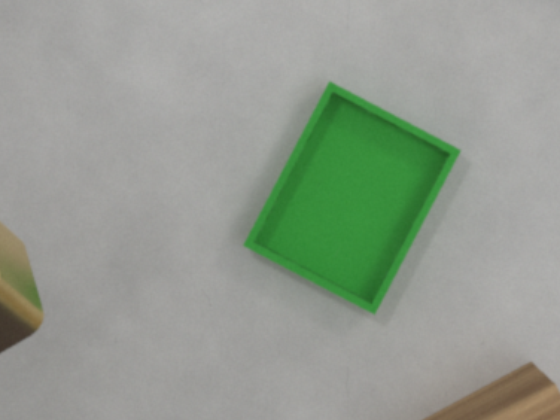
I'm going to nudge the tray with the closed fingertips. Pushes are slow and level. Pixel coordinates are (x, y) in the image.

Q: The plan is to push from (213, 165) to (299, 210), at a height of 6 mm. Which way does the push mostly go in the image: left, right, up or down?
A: right

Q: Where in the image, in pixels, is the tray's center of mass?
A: (352, 197)

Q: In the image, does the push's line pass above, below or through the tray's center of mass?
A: Below it

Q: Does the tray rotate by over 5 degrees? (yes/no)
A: yes
